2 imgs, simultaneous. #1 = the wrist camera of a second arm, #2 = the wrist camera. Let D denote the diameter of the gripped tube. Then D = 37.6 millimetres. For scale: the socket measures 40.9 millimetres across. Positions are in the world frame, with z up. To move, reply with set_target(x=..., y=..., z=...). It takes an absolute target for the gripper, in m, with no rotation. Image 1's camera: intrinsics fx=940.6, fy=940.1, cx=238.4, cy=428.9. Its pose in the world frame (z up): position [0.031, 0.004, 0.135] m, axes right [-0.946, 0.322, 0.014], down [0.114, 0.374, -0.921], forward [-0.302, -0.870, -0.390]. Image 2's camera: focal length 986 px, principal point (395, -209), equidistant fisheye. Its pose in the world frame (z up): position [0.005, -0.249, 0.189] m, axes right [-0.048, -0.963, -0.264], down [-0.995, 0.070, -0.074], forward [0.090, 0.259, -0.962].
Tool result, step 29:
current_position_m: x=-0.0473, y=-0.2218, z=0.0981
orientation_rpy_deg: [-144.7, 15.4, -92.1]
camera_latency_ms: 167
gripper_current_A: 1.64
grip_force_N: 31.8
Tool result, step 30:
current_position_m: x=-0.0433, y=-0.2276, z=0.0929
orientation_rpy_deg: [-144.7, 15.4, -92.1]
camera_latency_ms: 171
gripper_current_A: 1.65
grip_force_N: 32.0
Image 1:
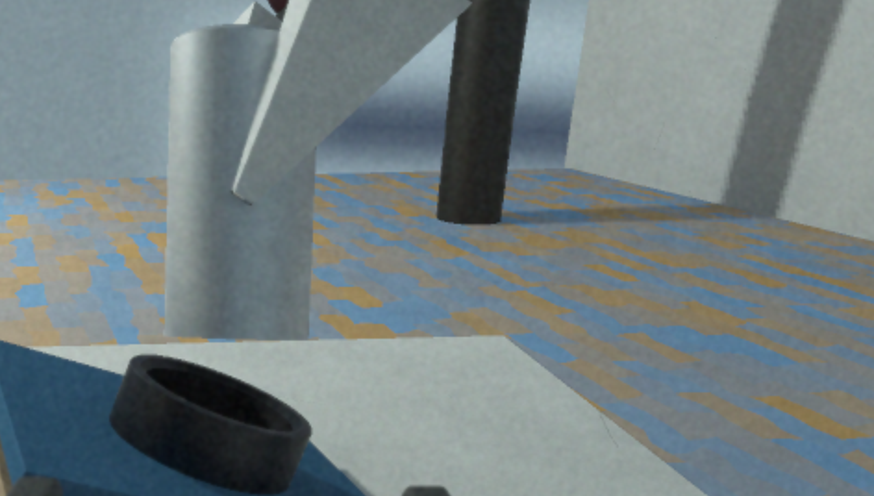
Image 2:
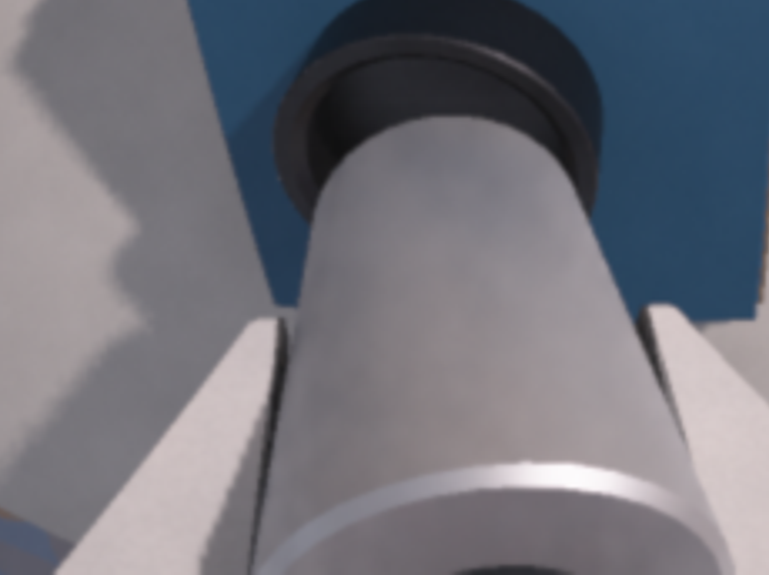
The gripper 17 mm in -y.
set_target(x=-0.0433, y=-0.2446, z=0.0929)
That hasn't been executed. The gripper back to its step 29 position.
set_target(x=-0.0473, y=-0.2218, z=0.0981)
